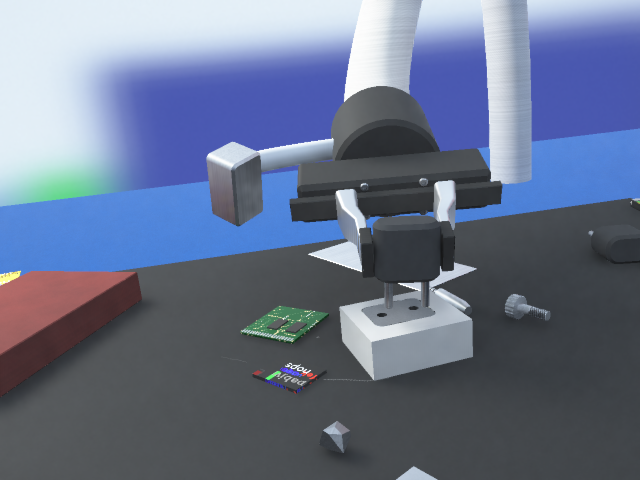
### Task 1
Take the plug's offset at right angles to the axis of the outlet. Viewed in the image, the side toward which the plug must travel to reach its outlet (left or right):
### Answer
Left

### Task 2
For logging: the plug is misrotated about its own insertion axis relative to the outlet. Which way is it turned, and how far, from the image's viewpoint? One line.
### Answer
clockwise 18 degrees

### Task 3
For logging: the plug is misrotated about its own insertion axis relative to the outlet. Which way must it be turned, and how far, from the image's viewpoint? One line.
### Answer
counterclockwise 18 degrees

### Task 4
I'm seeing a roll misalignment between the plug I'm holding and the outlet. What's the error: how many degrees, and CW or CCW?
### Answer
18° CW

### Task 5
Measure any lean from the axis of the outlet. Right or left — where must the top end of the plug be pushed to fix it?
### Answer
It must be pushed to the left.

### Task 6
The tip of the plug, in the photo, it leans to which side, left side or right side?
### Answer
left

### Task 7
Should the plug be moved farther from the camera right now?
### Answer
Yes

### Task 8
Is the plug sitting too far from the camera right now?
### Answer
No
